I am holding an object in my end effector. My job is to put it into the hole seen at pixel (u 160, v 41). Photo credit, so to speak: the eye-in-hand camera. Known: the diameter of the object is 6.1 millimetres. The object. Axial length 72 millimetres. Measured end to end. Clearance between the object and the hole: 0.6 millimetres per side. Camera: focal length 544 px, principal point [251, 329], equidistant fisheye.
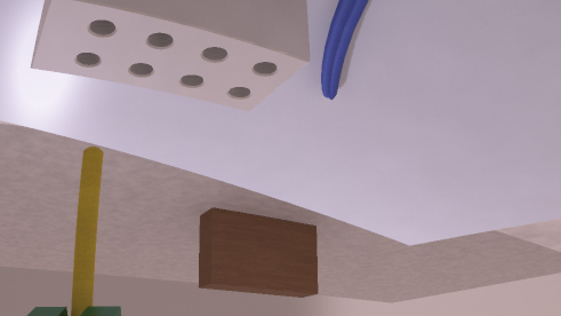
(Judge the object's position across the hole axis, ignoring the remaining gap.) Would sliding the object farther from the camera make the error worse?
Yes

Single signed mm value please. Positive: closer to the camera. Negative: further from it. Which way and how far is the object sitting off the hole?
-18.7

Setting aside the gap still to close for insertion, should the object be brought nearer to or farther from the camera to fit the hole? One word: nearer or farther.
nearer

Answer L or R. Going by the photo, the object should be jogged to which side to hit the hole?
R

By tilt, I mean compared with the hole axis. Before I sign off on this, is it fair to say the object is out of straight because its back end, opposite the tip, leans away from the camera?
Yes

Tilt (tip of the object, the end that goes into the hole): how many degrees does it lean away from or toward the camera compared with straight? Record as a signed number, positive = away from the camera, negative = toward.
-3°

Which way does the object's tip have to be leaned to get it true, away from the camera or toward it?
Away
